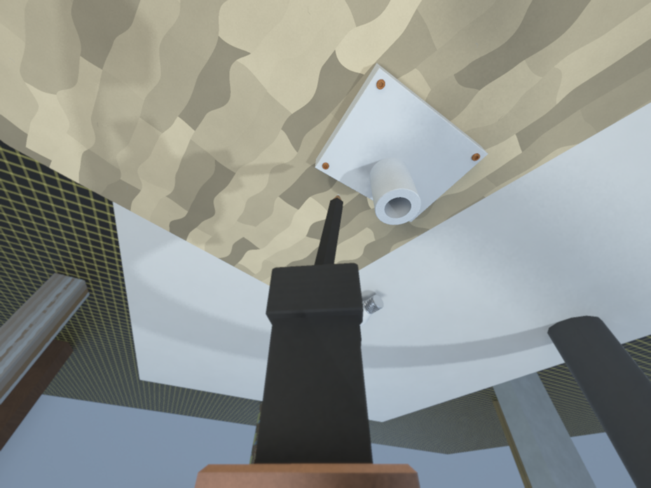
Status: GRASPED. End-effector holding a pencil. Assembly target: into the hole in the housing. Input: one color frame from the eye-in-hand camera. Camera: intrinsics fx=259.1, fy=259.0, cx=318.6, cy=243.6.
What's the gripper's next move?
Swing the pencil's rear end 3° to the right and 10° away from the viewer, pivoting on its leading end. Move the pencil 32.7 mm to the right and 19.5 mm away from the viewer. Then push it straight in.
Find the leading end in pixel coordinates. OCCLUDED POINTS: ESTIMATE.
(338, 194)
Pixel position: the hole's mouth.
(397, 208)
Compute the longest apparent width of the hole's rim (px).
28
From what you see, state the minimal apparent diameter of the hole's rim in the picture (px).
20
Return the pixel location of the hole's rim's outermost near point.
(397, 197)
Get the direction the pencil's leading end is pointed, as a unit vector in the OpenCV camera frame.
[0.14, -0.58, 0.80]
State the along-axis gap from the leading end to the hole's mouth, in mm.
3.6
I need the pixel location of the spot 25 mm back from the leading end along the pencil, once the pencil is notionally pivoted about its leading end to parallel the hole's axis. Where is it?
(338, 222)
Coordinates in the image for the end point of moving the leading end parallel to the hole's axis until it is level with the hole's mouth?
(338, 191)
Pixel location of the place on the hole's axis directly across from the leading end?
(398, 211)
